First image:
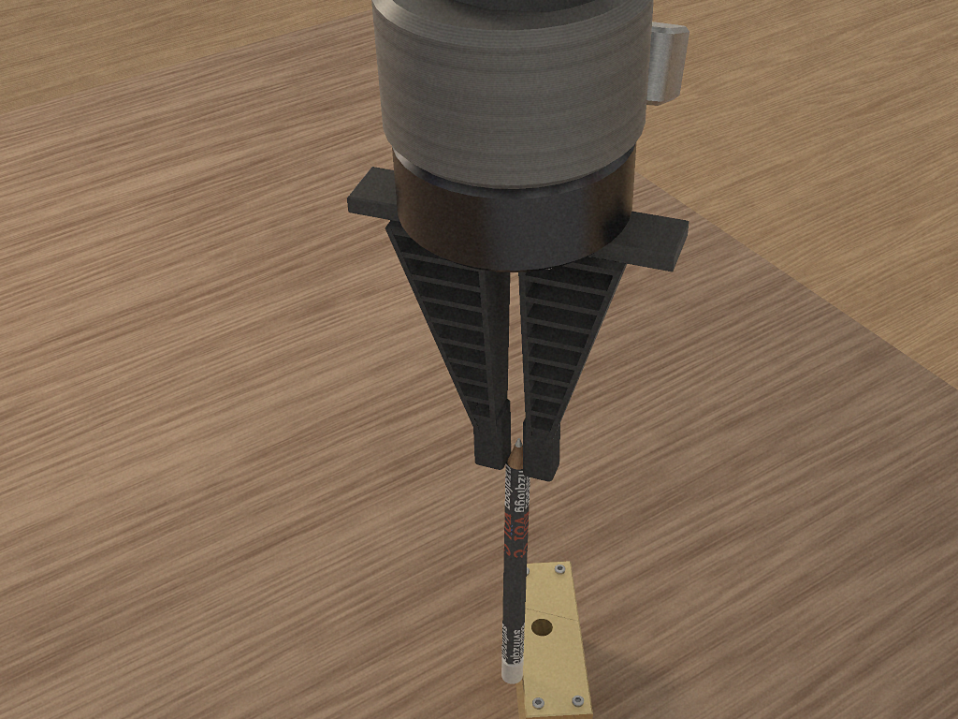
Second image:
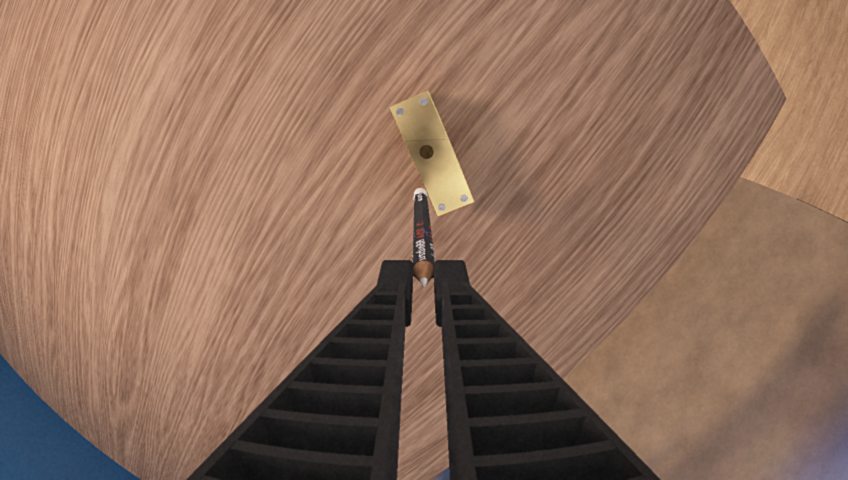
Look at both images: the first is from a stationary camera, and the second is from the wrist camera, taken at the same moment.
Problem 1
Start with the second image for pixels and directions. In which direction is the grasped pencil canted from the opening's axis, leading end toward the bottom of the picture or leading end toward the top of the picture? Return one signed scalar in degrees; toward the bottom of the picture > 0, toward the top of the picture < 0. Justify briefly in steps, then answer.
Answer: Leading end at [420, 194]
50 mm back along its center line: [421, 214]
If it were straight, that would be at [420, 217]
The difference has a component of 2.5 px toward the top of the picture
At about 1.8 px/mm, that's 2.5 / 1.8 = 1.4 mm
Its rear end leans asin(1.4 / 50) = 2° that way, so its leading end points toward the bottom of the picture
Answer: 2
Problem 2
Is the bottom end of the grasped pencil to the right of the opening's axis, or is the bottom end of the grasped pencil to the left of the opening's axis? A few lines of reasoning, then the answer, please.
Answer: Leading end at [420, 194], opening at [426, 152]
Gap along the axis ≈ 0.3 mm
Pushed straight in, it lands at [420, 194]
Its miss has a component of 6.1 px to the left
Scale that way ≈ 1.54 px/mm
Offset = 6.1 / 1.54 = 4.0 mm
Answer: left
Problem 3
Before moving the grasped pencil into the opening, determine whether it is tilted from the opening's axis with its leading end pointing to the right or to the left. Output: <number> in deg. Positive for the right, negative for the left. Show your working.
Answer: Leading end at [420, 194]
50 mm back along its center line: [421, 214]
If it were straight, that would be at [420, 217]
The difference has a component of 1.2 px to the right
At about 1.89 px/mm, that's 1.2 / 1.89 = 0.6 mm
Its rear end leans asin(0.6 / 50) = 1° that way, so its leading end points to the left
Answer: -1
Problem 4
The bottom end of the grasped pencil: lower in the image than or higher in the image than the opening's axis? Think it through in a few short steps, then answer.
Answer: Leading end at [420, 194], opening at [426, 152]
Gap along the axis ≈ 0.3 mm
Pushed straight in, it lands at [420, 194]
Its miss has a component of 42.2 px toward the bottom of the picture
Scale that way ≈ 1.5 px/mm
Offset = 42.2 / 1.5 = 28.1 mm
Answer: lower
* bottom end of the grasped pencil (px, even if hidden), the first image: [512, 676]
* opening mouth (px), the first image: [542, 627]
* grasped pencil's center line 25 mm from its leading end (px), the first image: [513, 637]
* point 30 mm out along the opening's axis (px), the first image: [542, 581]
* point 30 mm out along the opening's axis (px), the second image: [427, 158]
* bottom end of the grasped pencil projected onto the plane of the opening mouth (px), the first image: [512, 676]
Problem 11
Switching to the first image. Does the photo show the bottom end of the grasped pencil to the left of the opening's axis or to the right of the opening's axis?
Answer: left
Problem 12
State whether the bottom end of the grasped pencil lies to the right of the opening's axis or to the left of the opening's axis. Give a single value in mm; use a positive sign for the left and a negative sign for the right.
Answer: 12.4
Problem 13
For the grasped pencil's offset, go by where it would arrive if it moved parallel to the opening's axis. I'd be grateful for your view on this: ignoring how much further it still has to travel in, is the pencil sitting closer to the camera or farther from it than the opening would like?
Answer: closer
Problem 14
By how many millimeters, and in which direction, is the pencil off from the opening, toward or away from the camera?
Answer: 25.6 mm toward the camera
